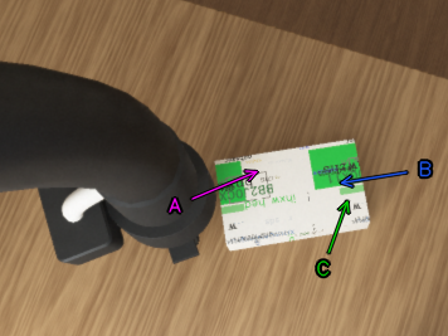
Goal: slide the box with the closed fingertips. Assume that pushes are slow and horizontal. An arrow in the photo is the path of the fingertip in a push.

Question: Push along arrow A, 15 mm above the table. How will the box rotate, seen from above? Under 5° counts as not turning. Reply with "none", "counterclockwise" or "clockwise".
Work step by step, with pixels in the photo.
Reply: The push goes from (192, 198) to (256, 171).
In the photo, it goes mostly right.
The center of mass is at (292, 195).
The push's line passes above the center of mass.
Pushing right, above the center of mass, turns it clockwise.
Answer: clockwise
